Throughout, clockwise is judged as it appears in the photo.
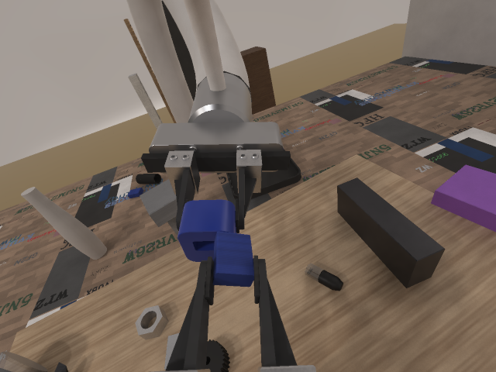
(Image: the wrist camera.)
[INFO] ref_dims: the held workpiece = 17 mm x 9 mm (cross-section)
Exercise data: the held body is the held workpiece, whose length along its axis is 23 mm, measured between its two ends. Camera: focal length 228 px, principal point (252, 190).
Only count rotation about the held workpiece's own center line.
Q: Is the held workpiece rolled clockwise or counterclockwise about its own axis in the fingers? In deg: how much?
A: clockwise, 16 degrees
